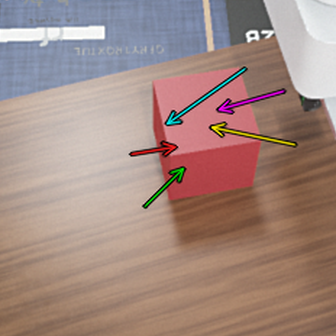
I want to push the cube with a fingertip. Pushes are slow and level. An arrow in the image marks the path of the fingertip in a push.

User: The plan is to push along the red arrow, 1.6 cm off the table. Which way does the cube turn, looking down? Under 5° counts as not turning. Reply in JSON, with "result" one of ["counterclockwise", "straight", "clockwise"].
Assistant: {"result": "straight"}
